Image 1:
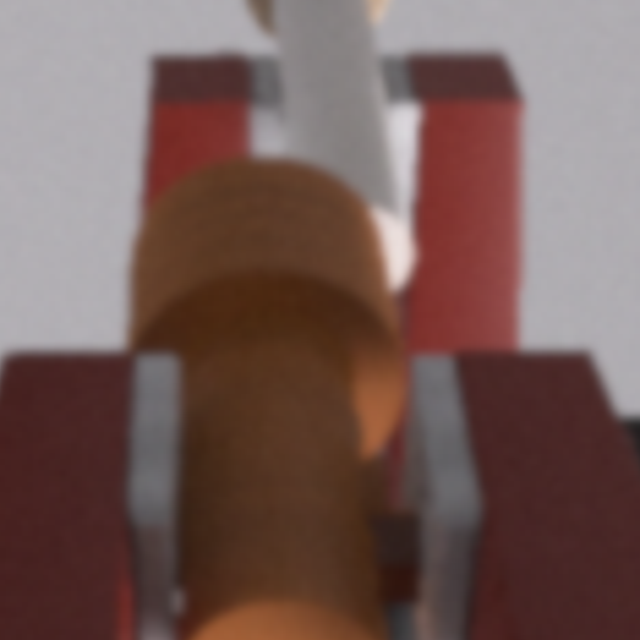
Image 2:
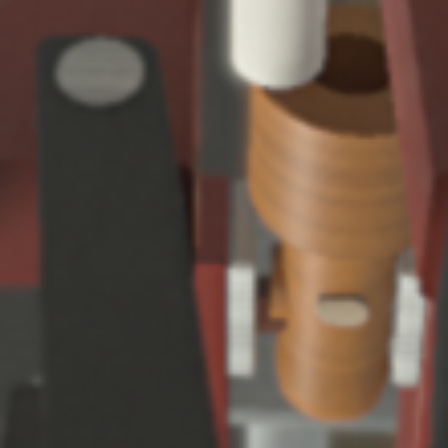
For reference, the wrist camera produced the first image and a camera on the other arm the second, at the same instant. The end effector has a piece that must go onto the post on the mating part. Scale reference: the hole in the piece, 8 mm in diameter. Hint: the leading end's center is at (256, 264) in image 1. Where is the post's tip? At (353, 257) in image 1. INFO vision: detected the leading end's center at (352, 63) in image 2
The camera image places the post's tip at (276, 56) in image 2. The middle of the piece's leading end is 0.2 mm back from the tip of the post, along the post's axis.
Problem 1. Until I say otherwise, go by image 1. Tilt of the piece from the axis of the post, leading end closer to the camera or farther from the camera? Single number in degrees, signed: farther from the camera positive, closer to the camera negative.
-0.4

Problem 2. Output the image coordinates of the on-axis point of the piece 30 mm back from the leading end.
(275, 562)

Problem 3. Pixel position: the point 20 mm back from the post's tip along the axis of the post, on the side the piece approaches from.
(377, 439)

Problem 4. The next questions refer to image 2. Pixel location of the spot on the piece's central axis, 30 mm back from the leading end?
(335, 313)

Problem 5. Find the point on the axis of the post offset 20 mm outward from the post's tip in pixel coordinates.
(271, 226)

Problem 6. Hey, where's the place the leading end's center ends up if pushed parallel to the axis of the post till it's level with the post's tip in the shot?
(352, 61)

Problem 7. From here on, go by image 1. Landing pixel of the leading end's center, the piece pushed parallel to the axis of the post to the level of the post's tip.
(256, 262)
